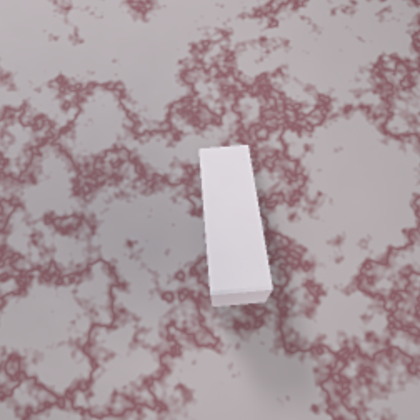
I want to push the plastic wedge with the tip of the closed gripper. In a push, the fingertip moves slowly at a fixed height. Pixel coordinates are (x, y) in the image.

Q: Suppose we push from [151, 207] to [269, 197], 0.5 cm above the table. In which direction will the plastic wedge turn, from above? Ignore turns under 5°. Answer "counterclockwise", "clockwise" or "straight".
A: clockwise
